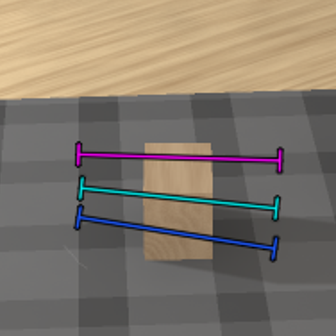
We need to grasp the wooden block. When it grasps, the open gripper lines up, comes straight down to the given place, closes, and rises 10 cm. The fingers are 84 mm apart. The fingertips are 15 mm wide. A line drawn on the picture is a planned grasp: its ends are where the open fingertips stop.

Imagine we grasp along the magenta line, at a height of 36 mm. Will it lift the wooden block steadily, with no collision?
No
